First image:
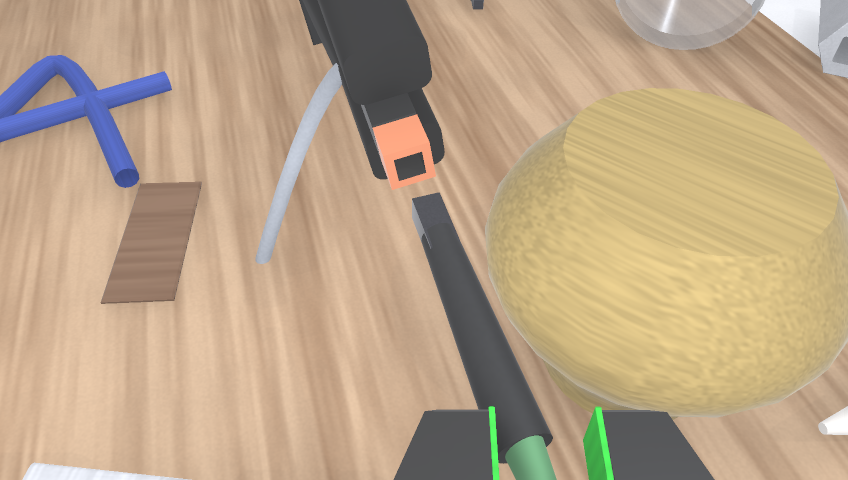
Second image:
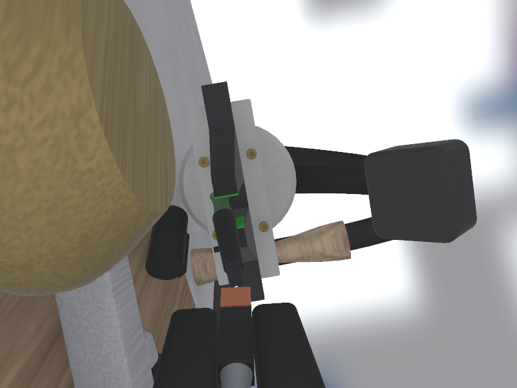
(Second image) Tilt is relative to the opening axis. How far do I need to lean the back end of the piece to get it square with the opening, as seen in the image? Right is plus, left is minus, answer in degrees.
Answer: 7°
